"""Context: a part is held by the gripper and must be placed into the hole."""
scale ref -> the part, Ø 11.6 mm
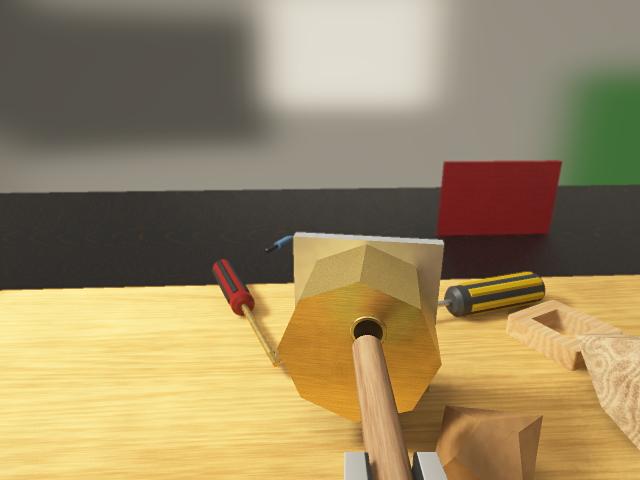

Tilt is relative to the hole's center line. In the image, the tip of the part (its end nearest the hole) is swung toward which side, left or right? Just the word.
left
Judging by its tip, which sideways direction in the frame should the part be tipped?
Right
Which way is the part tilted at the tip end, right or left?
Left
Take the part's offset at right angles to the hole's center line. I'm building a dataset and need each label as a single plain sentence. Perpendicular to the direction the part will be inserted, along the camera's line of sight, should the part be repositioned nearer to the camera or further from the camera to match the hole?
It should be repositioned nearer to the camera.
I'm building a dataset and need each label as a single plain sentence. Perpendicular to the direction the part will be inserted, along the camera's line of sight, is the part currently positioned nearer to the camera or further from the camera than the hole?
It is positioned further from the camera.
